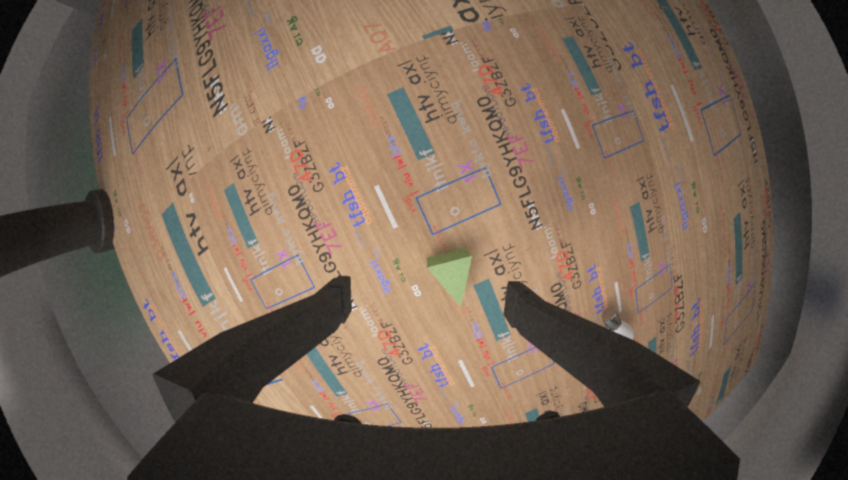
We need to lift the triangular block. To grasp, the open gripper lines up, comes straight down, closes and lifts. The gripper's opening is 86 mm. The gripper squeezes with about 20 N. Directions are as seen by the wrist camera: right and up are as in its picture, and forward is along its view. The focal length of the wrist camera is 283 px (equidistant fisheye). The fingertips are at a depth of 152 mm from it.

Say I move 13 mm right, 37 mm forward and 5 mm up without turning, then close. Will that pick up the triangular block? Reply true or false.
false

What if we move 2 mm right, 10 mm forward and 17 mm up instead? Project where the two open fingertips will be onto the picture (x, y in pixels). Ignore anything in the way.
[358, 261] and [504, 266]

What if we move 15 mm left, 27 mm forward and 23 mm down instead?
[341, 318] and [470, 324]
